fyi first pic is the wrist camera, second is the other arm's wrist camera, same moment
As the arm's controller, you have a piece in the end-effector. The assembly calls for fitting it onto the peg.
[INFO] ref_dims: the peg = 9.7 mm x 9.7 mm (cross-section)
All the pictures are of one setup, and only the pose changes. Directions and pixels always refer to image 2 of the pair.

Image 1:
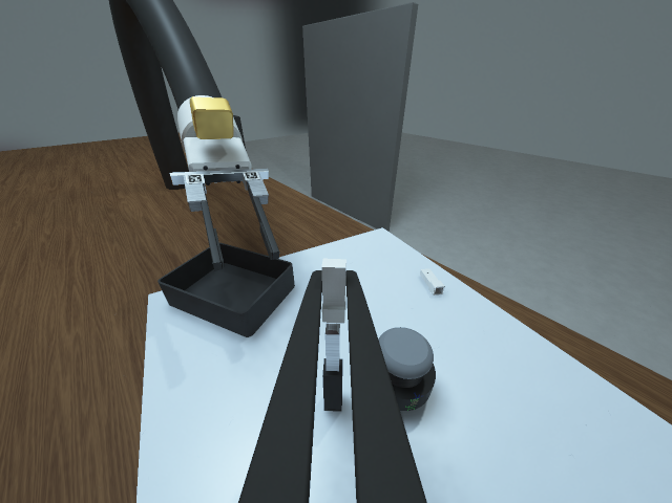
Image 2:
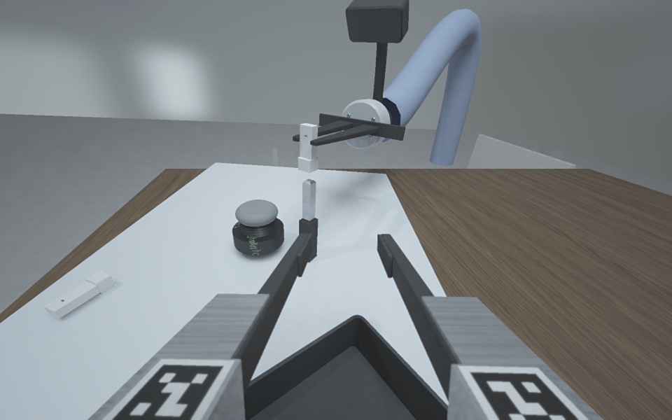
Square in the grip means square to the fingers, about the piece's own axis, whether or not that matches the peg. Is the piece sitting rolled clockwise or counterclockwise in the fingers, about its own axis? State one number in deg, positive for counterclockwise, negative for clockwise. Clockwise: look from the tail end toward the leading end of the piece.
-4
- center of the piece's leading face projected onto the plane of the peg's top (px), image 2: (308, 180)
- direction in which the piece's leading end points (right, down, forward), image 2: [-0.07, 0.87, 0.48]

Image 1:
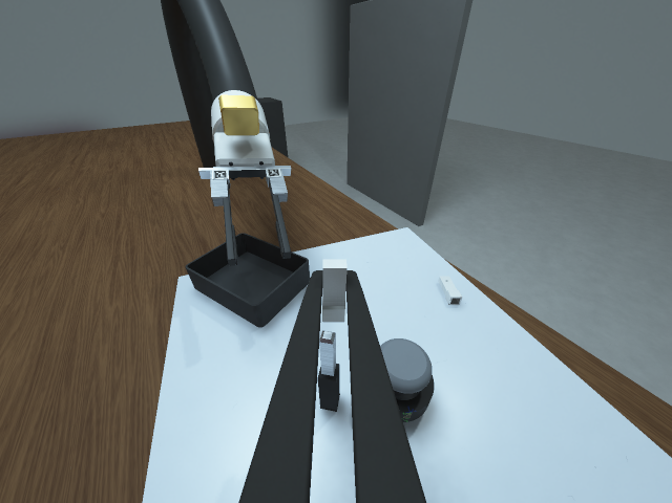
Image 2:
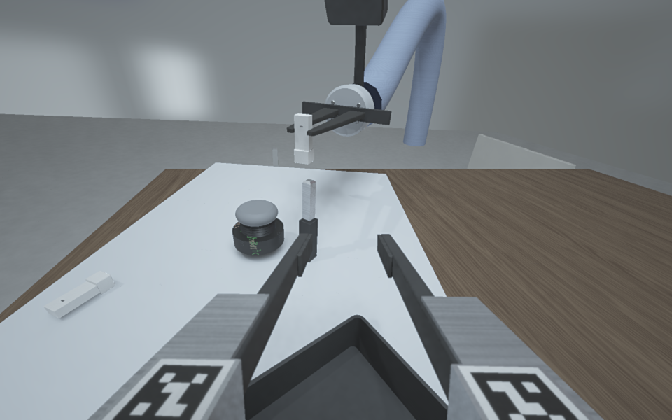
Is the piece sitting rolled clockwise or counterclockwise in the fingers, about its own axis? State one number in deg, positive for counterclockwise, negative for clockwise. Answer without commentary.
1
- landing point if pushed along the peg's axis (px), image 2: (304, 180)
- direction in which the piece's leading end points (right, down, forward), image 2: [-0.03, 0.87, 0.49]

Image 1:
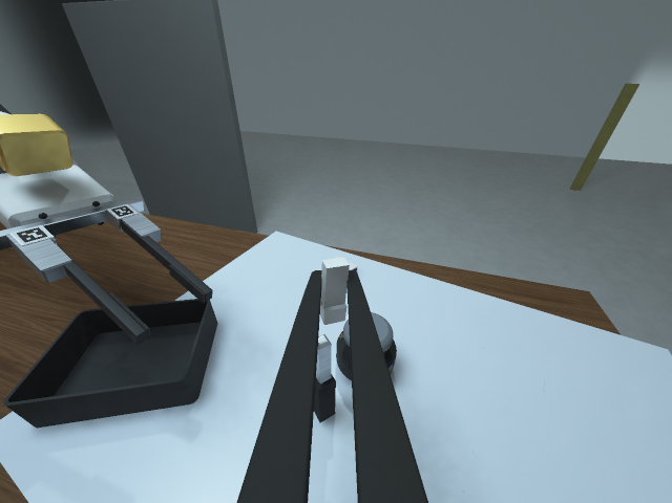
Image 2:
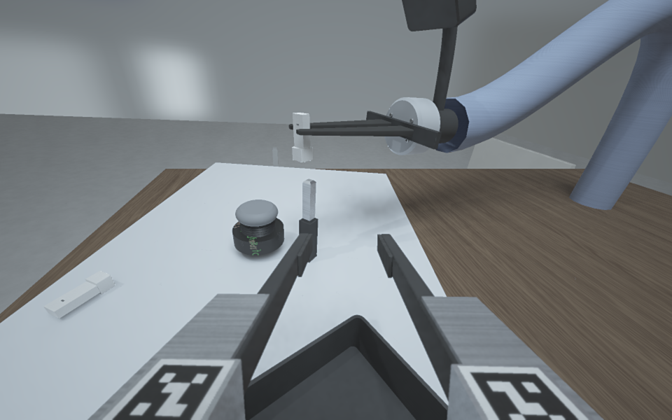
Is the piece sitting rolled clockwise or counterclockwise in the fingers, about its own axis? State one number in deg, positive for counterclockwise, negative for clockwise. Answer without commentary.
19
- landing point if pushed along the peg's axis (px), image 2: (302, 178)
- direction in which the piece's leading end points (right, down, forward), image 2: [-0.02, 0.89, 0.46]

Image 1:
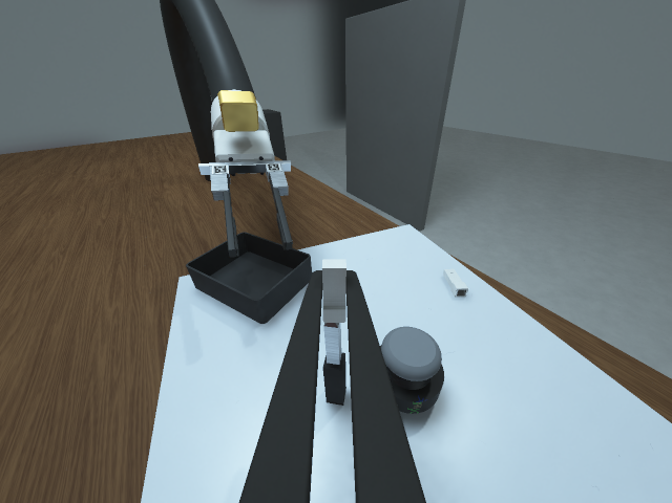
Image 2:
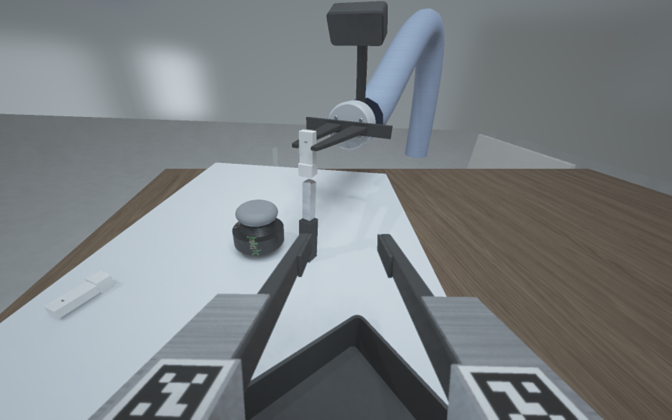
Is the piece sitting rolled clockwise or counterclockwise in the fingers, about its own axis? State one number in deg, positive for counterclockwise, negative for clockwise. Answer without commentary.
0
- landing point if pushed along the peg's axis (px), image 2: (308, 179)
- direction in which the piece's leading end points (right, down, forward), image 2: [-0.04, 0.88, 0.47]

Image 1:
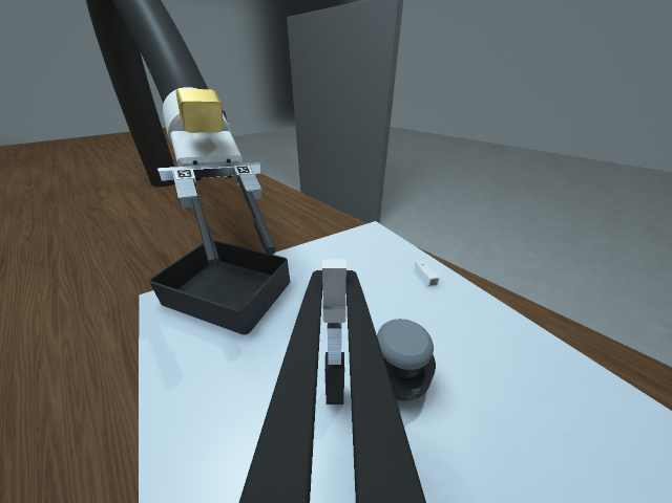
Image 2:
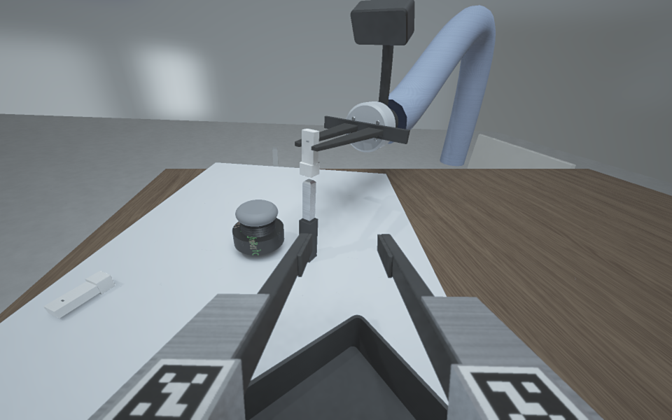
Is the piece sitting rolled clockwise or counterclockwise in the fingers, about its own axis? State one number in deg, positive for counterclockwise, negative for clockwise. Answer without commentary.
0
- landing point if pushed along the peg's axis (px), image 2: (309, 180)
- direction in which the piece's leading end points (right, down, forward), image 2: [-0.07, 0.87, 0.48]
